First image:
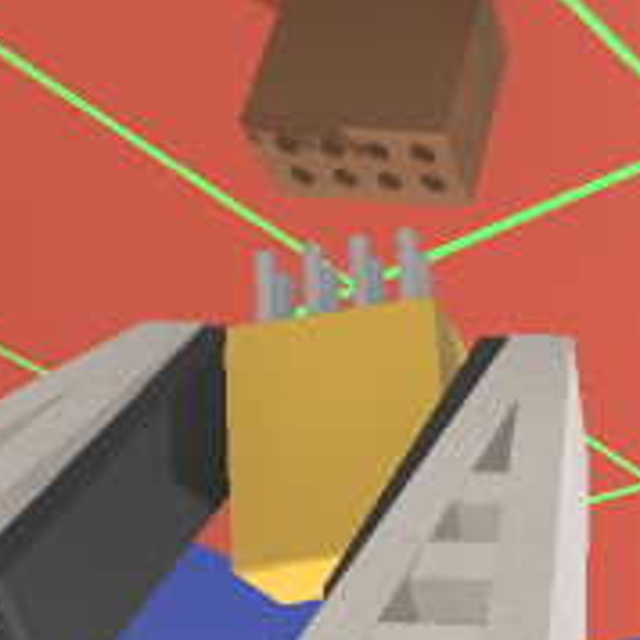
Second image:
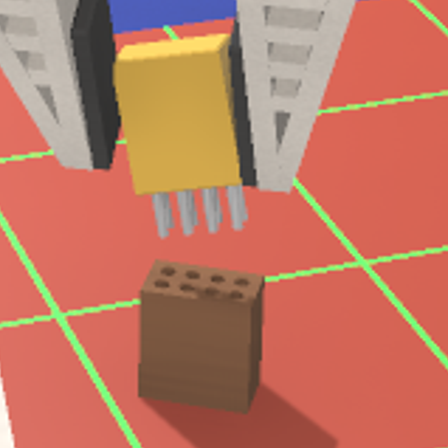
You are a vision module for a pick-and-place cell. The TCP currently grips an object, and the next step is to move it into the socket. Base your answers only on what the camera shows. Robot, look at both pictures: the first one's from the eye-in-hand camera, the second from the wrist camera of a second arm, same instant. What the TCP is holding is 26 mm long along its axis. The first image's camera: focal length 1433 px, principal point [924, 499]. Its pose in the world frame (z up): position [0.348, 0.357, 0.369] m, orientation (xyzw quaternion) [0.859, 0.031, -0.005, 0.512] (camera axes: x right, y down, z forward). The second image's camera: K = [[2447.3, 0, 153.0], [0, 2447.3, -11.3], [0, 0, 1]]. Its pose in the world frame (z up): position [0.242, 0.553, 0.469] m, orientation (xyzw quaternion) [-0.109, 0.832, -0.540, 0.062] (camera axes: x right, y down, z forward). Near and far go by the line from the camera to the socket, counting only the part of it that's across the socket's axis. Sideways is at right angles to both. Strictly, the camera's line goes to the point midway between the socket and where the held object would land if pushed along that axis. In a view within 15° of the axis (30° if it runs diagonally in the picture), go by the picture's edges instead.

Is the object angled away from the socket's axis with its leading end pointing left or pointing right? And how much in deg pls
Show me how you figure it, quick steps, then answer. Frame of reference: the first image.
Leading end at [343, 255]
20 mm back along its center line: [359, 495]
If it were straight, that would be at [277, 482]
The difference has a component of 82.8 px right
At about 15.11 px/mm, that's 82.8 / 15.11 = 5.5 mm
Its back end leans asin(5.5 / 20) = 16° that way, so its leading end points left
So: 16° left
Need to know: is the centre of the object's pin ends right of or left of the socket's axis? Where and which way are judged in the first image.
Right
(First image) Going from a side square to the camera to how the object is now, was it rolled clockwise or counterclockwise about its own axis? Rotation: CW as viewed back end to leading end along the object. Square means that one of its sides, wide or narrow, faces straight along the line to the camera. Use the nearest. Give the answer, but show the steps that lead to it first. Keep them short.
Across its leading end, its midline runs from [267, 267] to [419, 244]
Square to the camera, that would run from [261, 255] to [423, 256]
So it's rolled about 18° counterclockwise
So: Counterclockwise
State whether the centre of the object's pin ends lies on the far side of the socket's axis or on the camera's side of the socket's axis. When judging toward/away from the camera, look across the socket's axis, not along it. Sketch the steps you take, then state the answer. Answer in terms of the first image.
The first image: leading end at [343, 255], socket at [359, 165]
The second image: leading end at [203, 227], socket at [202, 282]
Let g be the gap along the axis, d the offset away from the first image's camera, and s the offset to the right in the first image
s ≈ 0.8 mm
In the first image it looks 6.9 mm out along the axis: 0.8 g + 0.6 d = 6.9
In the second image it looks -0.1 mm across the axis (right is positive): 0.62 d - 0.78 s = -0.1
Solving: g = 8.0 mm, d = 0.8 mm
So: Far side
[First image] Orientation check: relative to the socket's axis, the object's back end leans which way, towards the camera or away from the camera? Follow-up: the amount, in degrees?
1° away
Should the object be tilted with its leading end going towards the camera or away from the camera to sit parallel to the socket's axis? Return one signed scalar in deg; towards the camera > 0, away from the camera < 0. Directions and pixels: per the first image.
-1
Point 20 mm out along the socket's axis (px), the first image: [295, 377]
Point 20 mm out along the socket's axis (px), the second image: [206, 154]
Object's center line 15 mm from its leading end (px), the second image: [184, 124]
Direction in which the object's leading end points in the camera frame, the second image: [0.18, 0.96, 0.22]
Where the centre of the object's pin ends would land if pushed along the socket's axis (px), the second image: [202, 278]
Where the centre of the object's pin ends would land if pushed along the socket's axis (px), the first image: [367, 175]
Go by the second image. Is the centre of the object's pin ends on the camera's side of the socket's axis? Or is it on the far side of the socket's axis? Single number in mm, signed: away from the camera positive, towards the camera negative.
1.2
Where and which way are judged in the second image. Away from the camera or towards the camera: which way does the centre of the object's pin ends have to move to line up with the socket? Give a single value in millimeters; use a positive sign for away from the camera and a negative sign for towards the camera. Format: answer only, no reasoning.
-1.2
